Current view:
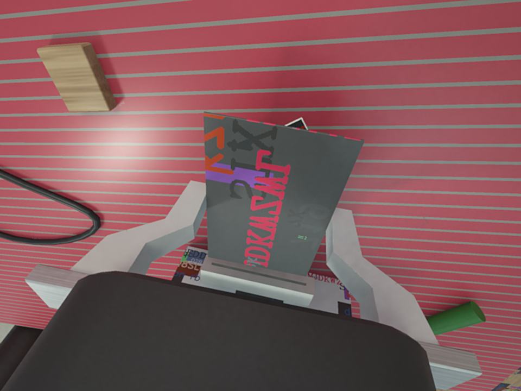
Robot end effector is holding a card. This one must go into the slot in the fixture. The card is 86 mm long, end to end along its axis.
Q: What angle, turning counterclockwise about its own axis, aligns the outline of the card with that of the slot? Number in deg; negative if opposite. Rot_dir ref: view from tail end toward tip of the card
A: -1
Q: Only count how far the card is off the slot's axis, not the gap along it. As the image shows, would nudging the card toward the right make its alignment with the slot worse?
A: No
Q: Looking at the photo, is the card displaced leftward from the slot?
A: Yes
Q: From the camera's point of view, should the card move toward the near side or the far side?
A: Toward the far side.
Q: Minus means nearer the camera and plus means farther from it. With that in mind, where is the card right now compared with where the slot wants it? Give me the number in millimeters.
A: -1.2 mm
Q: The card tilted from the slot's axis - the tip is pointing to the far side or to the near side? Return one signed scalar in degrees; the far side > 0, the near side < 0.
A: +3
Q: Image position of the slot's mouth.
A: (258, 274)
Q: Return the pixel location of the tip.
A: (257, 266)
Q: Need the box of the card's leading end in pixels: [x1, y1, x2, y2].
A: [210, 256, 303, 276]
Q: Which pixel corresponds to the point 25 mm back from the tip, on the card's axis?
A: (262, 238)
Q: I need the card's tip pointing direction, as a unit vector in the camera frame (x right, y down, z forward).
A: [-0.11, 0.72, 0.69]
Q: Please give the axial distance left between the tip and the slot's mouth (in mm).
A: 8.5
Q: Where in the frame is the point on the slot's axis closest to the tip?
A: (260, 265)
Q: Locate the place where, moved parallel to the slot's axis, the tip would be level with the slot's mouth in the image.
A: (255, 275)
